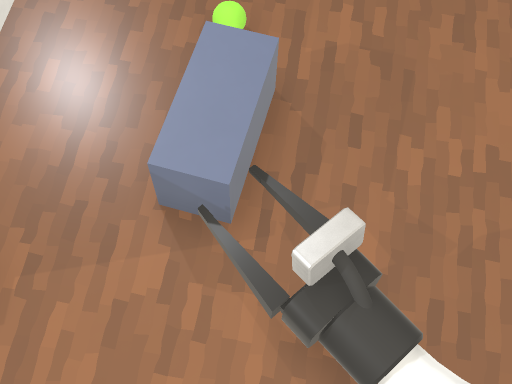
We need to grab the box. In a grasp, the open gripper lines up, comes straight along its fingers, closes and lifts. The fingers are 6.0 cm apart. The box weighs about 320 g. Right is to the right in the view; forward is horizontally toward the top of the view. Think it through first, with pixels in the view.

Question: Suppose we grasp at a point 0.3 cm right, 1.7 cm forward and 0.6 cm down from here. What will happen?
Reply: Open fingertips: (207, 192) and (252, 157)
Their height above the table: 4.4 cm
Way in: a finger hits the box at (217, 204).
Answer: A finger hits the box on the way in.
